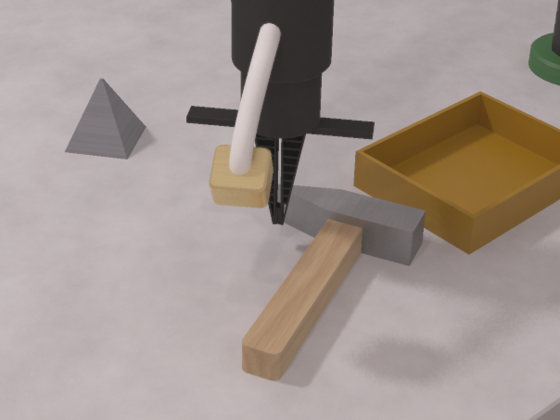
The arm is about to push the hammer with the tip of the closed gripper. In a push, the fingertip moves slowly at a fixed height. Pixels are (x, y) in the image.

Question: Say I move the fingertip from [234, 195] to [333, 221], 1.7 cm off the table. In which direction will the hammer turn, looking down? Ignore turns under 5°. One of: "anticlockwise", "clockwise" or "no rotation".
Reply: clockwise
